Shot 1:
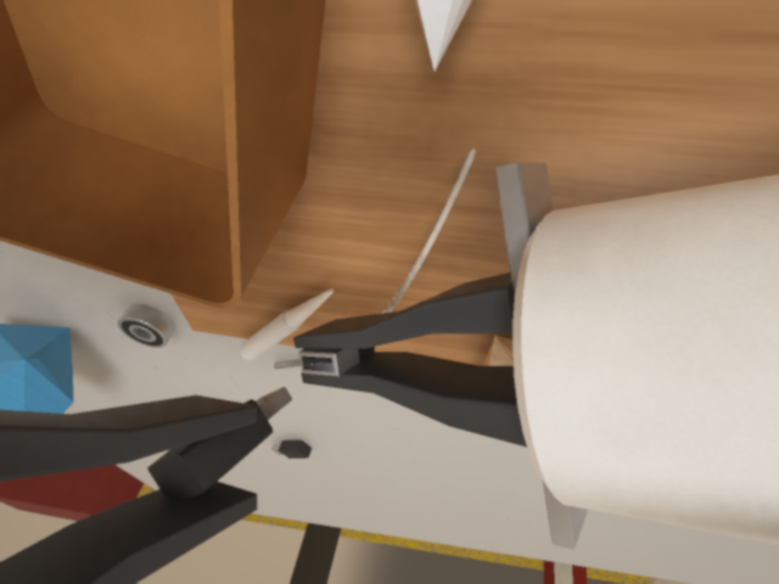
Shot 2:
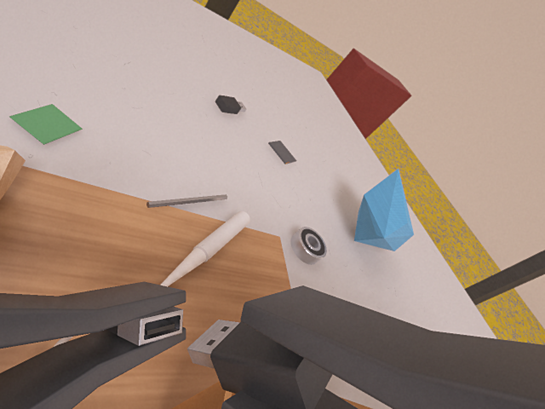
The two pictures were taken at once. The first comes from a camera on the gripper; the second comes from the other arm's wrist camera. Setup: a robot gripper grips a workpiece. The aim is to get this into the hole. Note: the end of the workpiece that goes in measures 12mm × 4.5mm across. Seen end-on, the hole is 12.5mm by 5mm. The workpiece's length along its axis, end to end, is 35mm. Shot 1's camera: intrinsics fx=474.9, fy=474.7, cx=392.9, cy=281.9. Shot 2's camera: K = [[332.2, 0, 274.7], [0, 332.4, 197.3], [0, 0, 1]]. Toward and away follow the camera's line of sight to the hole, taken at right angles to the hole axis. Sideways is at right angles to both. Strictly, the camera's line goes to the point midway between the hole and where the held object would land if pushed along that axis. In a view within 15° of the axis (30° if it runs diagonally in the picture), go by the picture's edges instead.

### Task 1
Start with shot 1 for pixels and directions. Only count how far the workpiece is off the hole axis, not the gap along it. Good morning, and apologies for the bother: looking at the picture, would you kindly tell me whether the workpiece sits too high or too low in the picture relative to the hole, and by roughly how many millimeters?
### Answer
Too low, by 2.4 mm

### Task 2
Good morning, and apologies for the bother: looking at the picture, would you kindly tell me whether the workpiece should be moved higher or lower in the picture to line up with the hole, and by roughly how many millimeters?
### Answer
Higher, by 2.4 mm

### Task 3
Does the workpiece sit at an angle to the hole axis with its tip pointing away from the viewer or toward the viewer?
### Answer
toward

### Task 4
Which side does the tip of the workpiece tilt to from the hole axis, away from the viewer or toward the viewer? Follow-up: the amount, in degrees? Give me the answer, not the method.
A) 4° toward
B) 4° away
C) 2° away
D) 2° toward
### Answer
A

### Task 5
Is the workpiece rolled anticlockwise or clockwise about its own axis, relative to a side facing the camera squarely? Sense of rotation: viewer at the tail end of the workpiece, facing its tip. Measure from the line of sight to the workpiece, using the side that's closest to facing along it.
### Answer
clockwise

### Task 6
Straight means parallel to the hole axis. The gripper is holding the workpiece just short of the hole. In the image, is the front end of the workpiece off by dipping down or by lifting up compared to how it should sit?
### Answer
up

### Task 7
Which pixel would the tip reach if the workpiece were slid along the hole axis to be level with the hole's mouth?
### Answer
(322, 369)

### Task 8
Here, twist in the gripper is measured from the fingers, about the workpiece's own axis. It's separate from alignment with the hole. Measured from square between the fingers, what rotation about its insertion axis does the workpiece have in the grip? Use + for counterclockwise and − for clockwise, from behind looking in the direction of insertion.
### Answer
24°

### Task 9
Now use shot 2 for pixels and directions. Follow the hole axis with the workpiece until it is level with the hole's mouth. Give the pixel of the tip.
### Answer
(159, 321)

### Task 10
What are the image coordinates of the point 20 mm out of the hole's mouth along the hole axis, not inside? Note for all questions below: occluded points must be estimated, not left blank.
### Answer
(205, 344)

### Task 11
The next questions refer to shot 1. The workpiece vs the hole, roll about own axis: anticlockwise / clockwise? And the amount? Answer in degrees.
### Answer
24° anticlockwise

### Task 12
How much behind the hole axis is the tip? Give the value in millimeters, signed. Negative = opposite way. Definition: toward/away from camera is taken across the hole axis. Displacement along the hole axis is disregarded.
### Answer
-0.5

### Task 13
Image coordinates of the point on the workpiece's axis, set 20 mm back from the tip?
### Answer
(224, 439)

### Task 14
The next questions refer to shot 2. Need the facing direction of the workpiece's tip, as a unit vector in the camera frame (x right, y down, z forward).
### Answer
[-0.79, 0.12, 0.60]

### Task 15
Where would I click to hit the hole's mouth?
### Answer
(163, 326)

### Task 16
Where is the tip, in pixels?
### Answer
(205, 340)

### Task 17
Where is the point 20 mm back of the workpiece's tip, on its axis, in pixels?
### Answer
(264, 351)

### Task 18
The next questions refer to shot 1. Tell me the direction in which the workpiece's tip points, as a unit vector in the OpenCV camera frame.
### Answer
[0.46, -0.32, 0.83]

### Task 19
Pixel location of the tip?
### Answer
(276, 398)

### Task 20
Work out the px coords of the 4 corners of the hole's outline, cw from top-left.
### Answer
(301, 355), (332, 357), (334, 372), (303, 370)

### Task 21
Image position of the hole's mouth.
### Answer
(317, 364)
